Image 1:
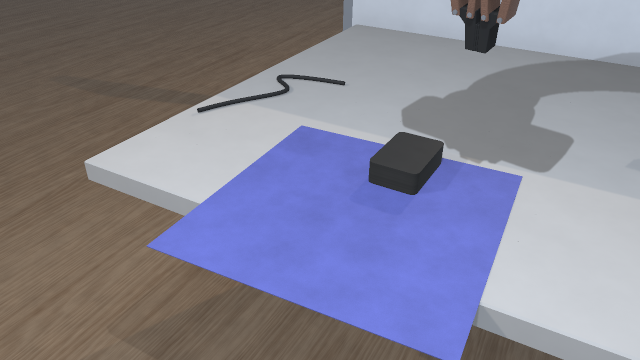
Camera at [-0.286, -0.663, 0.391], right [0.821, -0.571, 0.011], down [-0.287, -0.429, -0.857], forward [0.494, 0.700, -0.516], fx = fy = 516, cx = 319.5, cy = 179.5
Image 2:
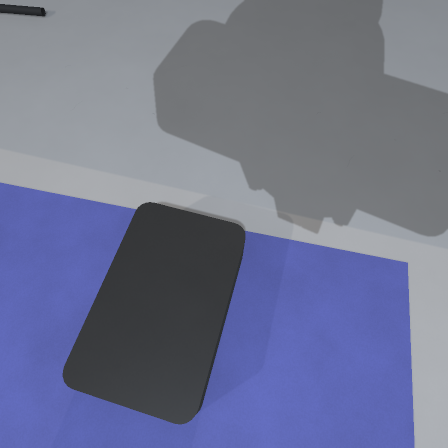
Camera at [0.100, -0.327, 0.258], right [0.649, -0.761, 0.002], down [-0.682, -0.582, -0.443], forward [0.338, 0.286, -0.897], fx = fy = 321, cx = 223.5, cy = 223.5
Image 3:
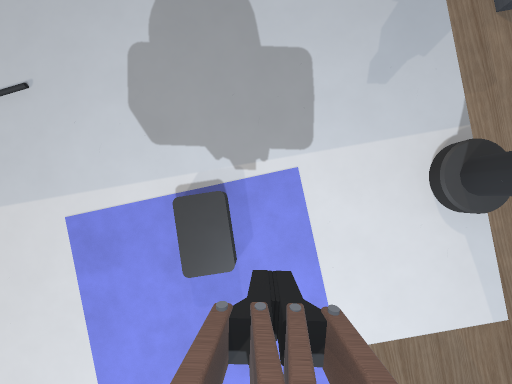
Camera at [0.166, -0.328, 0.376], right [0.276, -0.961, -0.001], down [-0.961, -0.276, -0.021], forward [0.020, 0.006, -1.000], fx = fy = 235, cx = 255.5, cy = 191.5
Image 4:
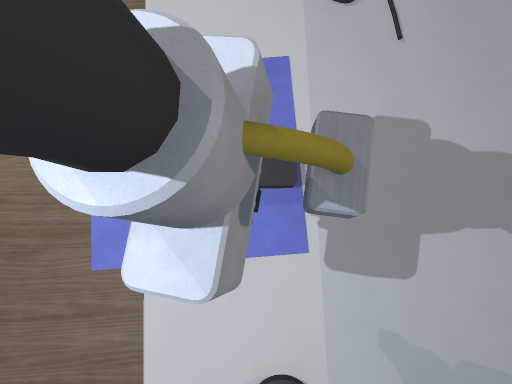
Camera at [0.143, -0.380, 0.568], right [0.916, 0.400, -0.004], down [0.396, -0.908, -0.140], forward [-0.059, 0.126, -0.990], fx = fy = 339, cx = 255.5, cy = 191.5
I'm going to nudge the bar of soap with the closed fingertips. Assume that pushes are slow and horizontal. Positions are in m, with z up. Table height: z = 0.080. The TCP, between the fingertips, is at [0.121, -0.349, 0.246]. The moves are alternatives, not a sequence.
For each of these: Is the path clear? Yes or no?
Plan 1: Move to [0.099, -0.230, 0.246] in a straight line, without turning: Yes
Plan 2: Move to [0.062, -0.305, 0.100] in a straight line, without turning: No
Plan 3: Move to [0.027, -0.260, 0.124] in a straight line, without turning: Yes
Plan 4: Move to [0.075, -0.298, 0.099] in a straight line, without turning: No
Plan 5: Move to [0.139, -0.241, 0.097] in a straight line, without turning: No
